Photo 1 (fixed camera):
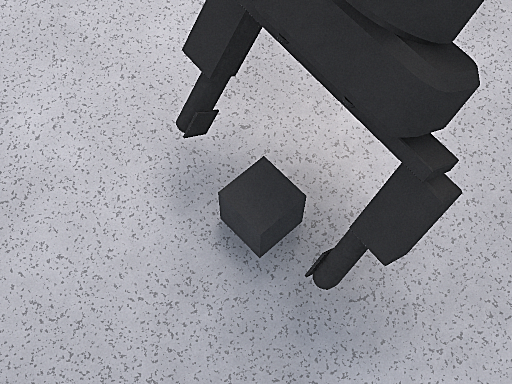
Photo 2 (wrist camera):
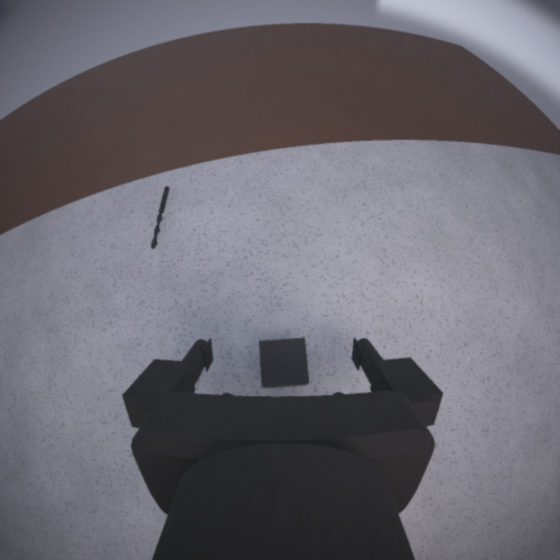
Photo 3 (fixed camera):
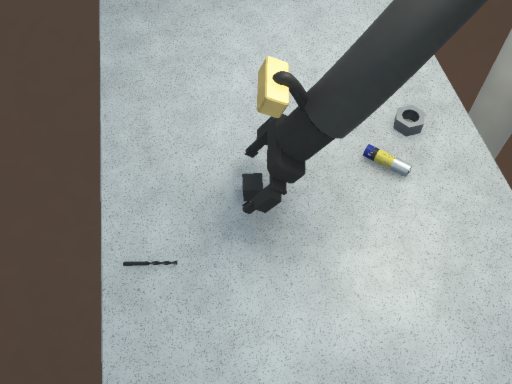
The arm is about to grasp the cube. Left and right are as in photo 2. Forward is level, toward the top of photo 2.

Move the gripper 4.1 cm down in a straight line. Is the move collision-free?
No.
